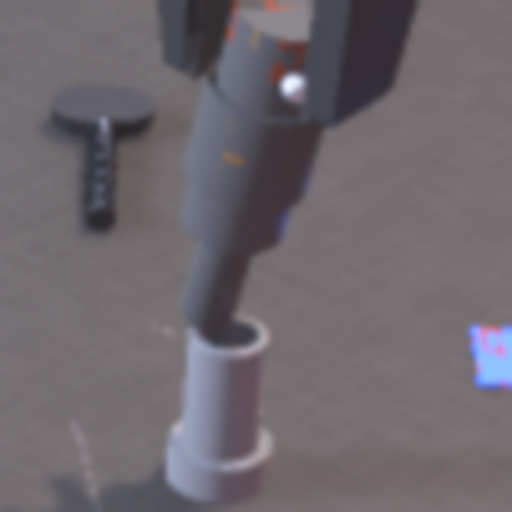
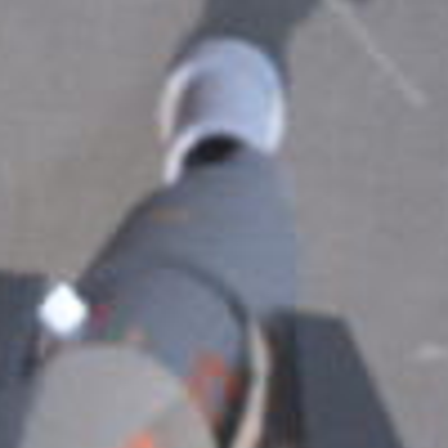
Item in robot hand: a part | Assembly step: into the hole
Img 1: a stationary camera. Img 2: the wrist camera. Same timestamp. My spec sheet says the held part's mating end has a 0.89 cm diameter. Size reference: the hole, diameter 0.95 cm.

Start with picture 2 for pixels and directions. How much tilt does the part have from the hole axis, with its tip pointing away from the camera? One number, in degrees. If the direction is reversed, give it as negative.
1
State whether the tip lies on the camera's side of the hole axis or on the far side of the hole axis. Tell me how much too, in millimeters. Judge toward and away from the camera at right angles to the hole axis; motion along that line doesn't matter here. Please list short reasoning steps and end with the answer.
Picture 2: tip at (256, 179), hole at (217, 174)
Picture 1: tip at (205, 320), hole at (229, 333)
Let g be the gap along the axis, d the offset away from picture 2's camera, and s the offset to the right in picture 2
s ≈ 4.6 mm
In picture 2 it looks 0.2 mm out along the axis: 0.35 g + 0.93 d - 0.04 s = 0.2
In picture 1 it looks 1.8 mm out along the axis: 0.85 g + 0.46 d + 0.25 s = 1.8
Solving: g = 0.7 mm, d = 0.2 mm
Final answer: 0.2 mm to the far side
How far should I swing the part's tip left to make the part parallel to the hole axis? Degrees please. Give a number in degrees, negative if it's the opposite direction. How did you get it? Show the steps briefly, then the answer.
Tip at (256, 179)
50 mm back along its center line: (143, 393)
If it were straight, that would be at (257, 418)
The difference has a component of 114.8 px left
At about 12.44 px/mm, that's 114.8 / 12.44 = 9.2 mm
Its rear end leans asin(9.2 / 50) = 11° that way, so its tip points right
Final answer: 11
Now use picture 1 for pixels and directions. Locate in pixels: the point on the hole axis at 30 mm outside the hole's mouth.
(243, 168)
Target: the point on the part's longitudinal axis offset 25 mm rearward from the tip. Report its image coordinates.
(240, 195)
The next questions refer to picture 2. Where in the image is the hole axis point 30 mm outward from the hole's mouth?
(208, 293)
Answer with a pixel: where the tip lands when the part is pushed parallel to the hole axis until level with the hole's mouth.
(256, 176)
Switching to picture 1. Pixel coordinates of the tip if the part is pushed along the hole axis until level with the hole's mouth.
(204, 324)
